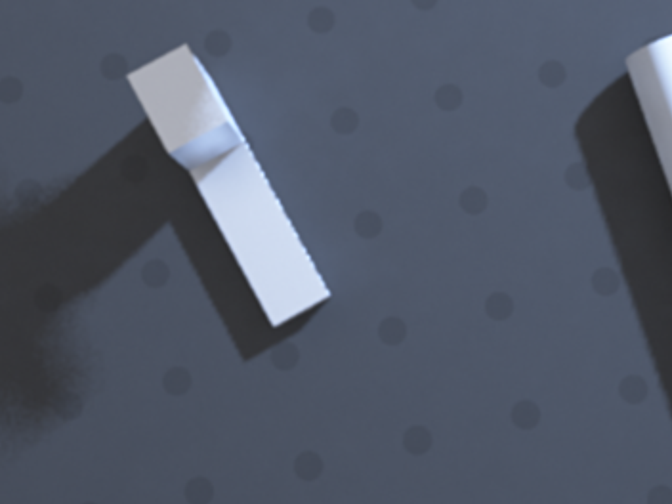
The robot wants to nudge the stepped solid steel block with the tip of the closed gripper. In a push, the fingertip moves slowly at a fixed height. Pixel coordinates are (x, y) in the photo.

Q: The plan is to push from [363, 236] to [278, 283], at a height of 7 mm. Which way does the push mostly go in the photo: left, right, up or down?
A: left

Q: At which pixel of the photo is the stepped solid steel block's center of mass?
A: [215, 155]

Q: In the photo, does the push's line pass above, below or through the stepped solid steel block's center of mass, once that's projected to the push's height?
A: Below it

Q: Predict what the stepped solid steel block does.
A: It slides, and turns clockwise by about 15° (seen from above).
